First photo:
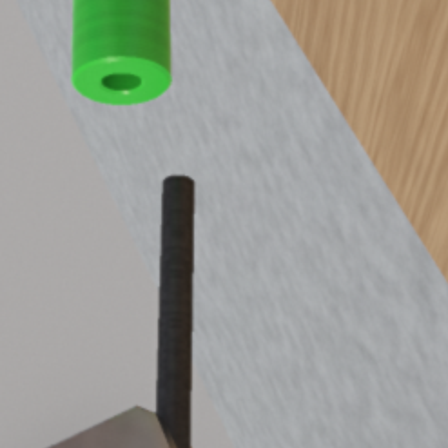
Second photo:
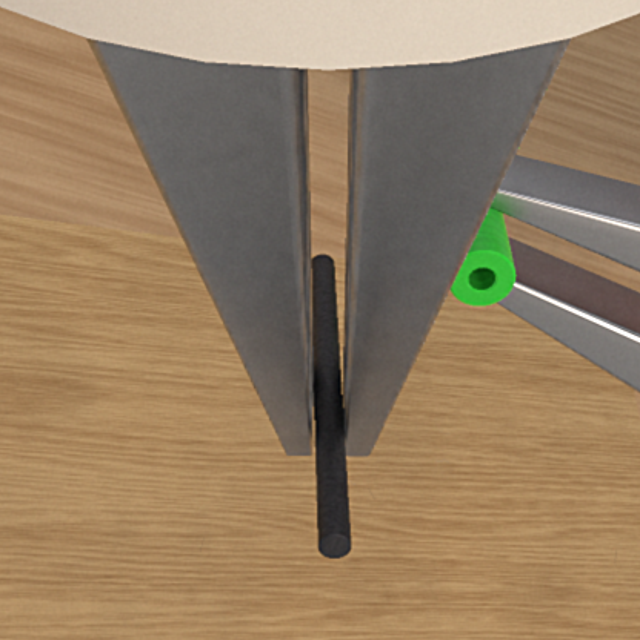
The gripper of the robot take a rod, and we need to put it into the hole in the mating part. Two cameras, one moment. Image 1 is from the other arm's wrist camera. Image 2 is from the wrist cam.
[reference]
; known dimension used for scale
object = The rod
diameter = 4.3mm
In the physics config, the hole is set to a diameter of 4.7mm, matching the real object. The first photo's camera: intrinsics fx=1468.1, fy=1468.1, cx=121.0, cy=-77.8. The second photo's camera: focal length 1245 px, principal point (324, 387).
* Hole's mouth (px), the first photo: (121, 83)
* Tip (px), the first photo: (178, 180)
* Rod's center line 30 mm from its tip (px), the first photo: (173, 414)
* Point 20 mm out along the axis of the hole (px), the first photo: (121, 249)
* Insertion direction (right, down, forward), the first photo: [0.00, -0.83, 0.56]
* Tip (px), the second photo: (322, 264)
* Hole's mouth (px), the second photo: (482, 279)
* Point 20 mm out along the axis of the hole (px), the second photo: (494, 349)
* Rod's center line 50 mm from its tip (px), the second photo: (330, 449)
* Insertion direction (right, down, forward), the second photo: [0.00, -0.62, 0.78]
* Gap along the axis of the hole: 0 mm
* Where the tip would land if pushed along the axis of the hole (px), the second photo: (322, 263)
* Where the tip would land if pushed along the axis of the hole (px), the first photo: (178, 179)
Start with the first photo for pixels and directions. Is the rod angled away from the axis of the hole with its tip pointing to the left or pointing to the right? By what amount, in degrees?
Right, 2 degrees
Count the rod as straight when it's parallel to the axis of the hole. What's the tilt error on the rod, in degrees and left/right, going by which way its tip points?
2° right
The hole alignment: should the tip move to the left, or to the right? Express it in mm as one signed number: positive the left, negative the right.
7
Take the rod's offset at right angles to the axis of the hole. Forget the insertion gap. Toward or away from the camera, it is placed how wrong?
Too far away from the camera
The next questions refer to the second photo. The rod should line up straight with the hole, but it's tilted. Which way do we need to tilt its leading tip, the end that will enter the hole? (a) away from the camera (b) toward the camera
b
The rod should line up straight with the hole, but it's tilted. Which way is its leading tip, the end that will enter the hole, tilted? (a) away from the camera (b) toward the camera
a
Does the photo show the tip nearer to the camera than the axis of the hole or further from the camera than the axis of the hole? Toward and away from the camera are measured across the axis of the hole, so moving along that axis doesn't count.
Nearer
